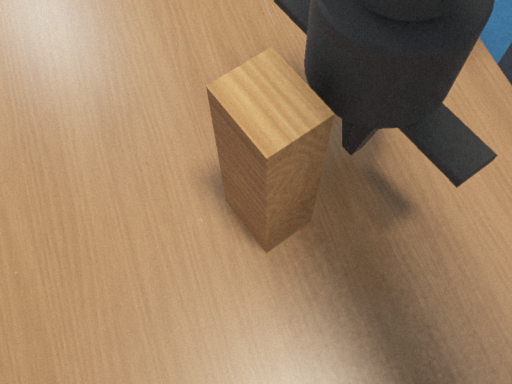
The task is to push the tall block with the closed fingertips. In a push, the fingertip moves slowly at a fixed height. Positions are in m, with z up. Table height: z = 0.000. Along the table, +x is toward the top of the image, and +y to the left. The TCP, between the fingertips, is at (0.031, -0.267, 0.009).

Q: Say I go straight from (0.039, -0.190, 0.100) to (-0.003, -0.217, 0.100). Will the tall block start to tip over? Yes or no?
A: Yes
